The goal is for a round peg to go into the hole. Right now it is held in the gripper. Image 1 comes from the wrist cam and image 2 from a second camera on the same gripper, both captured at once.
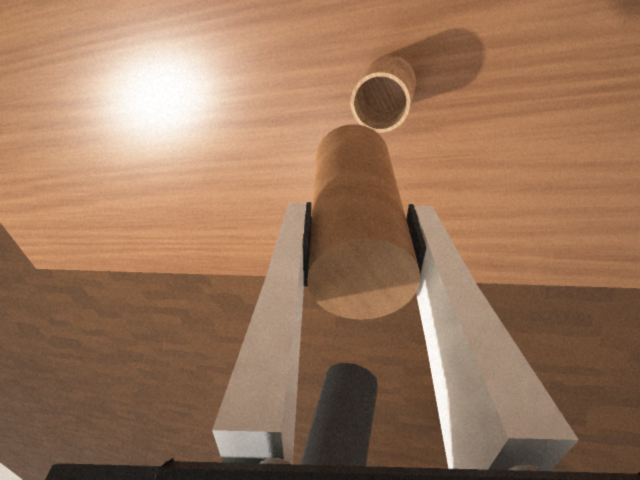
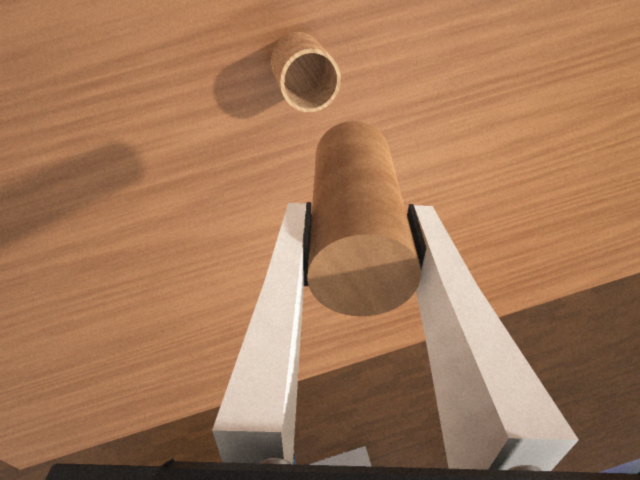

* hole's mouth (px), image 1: (379, 103)
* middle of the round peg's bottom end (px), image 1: (351, 159)
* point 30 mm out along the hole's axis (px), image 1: (371, 122)
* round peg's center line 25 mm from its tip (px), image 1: (354, 190)
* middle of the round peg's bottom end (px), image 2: (352, 156)
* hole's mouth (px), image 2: (310, 82)
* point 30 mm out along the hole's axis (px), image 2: (322, 99)
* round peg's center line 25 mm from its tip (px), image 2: (355, 187)
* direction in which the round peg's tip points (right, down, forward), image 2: [0.02, -0.62, 0.78]
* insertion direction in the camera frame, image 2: [-0.22, -0.61, 0.76]
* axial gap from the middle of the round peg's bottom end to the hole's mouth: 8.55 cm
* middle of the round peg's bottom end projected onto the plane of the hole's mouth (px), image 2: (310, 90)
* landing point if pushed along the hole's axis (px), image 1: (380, 96)

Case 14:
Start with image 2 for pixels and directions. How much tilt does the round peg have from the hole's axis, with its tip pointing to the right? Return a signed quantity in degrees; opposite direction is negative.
13.9

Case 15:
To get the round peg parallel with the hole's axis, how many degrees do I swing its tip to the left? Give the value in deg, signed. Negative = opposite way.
13.9

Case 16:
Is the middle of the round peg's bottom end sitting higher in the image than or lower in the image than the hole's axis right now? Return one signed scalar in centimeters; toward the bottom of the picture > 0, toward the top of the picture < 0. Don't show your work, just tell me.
0.45

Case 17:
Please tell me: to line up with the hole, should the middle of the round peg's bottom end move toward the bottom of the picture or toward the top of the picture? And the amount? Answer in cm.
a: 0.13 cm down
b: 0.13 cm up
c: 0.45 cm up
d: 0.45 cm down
c
